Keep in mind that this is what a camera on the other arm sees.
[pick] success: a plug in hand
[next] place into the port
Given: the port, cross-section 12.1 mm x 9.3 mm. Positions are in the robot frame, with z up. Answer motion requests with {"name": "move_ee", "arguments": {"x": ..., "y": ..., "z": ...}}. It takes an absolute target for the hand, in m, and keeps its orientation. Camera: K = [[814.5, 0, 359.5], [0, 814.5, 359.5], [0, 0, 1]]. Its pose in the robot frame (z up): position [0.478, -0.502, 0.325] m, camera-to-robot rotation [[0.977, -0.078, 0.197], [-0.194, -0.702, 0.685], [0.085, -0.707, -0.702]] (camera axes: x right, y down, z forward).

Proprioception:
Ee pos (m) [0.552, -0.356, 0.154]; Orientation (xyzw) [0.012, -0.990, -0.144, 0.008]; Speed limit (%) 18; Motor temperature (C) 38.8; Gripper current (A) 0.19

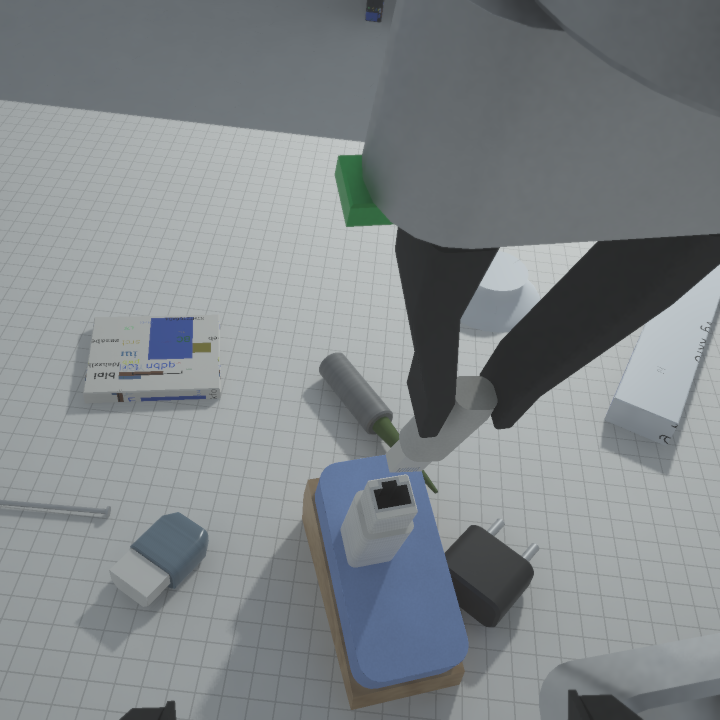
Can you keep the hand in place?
{"name": "move_ee", "arguments": {"x": 0.552, "y": -0.356, "z": 0.154}}
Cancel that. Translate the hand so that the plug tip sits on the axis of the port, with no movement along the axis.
{"name": "move_ee", "arguments": {"x": 0.551, "y": -0.361, "z": 0.153}}
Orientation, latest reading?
[0.012, -0.990, -0.144, 0.008]
